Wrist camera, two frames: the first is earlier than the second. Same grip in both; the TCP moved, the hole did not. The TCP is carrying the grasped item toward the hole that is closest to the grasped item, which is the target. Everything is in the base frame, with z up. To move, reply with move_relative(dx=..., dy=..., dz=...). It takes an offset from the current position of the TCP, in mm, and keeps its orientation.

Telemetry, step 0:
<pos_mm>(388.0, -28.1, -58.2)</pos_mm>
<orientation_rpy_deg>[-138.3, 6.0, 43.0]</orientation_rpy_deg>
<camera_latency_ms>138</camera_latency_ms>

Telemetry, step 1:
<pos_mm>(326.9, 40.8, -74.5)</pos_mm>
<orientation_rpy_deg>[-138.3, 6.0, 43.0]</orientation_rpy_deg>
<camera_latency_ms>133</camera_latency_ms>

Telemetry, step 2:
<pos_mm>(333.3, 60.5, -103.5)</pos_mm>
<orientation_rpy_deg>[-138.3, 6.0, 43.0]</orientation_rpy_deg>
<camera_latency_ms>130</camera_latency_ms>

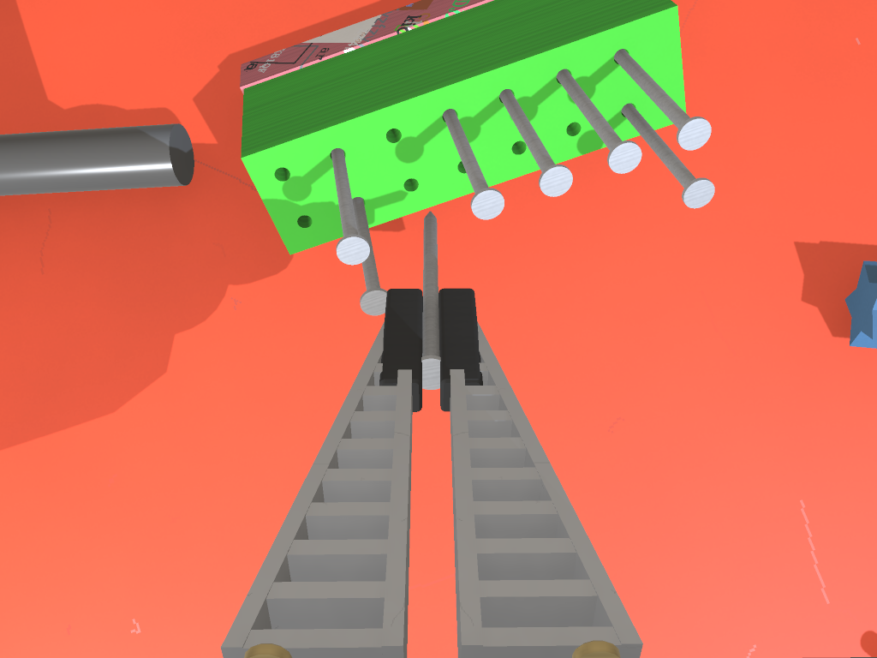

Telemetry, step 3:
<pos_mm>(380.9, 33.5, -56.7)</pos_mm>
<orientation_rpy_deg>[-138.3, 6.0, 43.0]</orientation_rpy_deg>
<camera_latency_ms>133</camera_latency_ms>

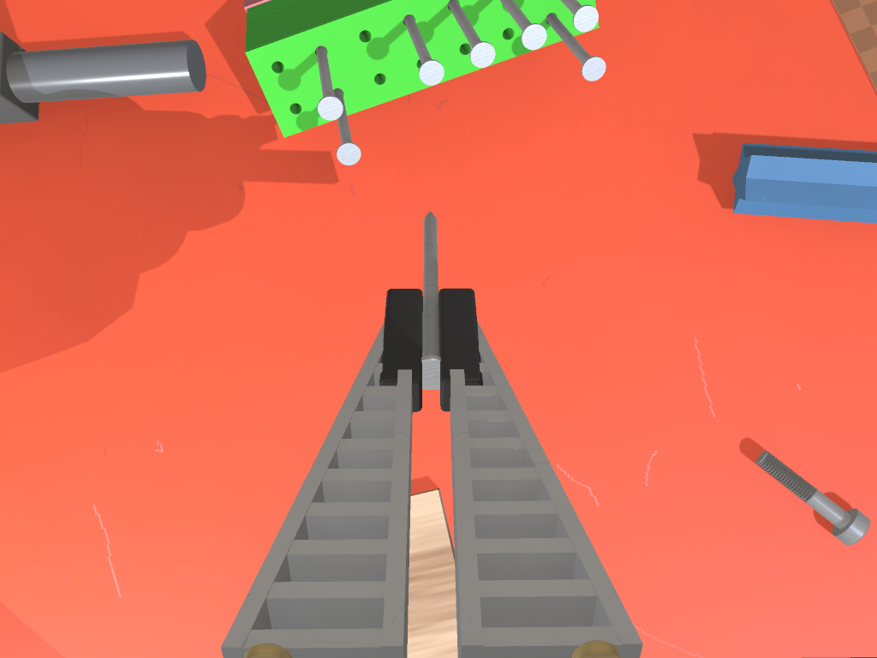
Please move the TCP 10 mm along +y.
move_relative(dx=0.0, dy=10.0, dz=0.0)
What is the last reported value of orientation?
[-138.3, 6.0, 43.0]
